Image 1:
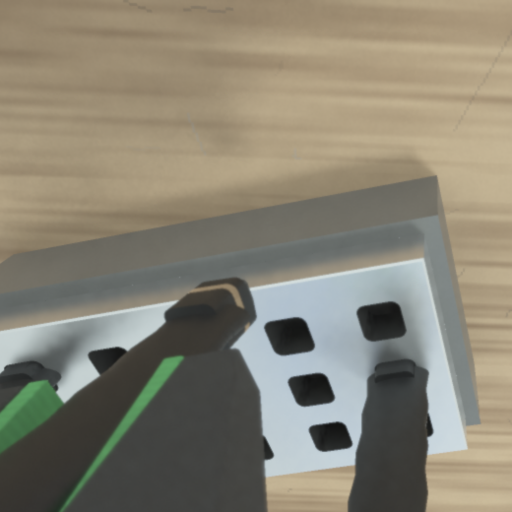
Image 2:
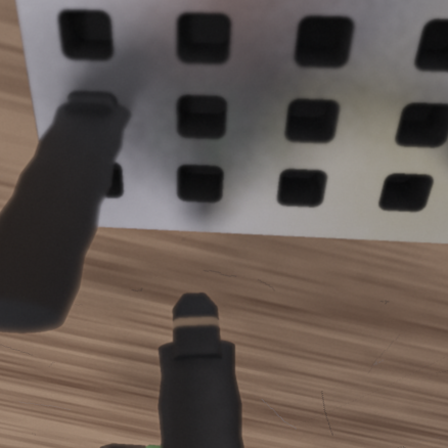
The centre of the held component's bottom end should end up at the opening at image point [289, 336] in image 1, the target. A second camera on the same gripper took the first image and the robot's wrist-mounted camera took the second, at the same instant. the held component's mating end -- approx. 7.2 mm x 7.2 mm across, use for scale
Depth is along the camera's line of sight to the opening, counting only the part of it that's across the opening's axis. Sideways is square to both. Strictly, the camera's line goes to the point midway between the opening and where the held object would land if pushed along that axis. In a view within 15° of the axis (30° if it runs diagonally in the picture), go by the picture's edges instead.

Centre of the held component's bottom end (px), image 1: (238, 293)
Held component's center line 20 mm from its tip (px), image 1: (156, 368)
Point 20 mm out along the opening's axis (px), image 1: (258, 418)
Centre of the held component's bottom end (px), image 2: (194, 300)
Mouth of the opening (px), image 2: (199, 183)
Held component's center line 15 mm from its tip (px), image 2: (199, 389)
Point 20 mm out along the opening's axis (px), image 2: (193, 271)
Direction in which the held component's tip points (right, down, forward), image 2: [-0.03, -0.65, 0.76]
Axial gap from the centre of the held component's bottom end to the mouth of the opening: 10.7 mm
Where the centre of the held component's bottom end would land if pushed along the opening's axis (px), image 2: (197, 254)
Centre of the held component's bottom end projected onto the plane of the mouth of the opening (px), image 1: (258, 258)

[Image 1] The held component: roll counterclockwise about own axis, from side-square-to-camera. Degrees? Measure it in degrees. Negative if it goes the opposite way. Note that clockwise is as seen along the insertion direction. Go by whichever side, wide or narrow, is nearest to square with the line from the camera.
-30

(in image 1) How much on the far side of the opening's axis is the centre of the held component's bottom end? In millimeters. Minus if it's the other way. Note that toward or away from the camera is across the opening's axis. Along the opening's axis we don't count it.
-12.4

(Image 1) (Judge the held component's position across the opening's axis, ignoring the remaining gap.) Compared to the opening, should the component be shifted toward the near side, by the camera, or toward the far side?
Toward the far side, 12.4 mm.

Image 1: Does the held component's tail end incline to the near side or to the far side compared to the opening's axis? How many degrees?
2° to the near side

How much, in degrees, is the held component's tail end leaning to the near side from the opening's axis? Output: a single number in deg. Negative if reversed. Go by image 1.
2

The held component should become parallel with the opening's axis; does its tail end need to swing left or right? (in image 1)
Right

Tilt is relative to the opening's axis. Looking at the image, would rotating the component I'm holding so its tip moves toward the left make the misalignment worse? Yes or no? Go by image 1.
No

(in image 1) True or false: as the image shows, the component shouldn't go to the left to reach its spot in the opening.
True

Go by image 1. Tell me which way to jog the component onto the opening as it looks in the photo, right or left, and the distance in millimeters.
Right, 10.1 millimeters

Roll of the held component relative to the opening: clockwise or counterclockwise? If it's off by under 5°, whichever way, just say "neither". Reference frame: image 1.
neither

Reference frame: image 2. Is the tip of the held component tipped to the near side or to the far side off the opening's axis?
Near side
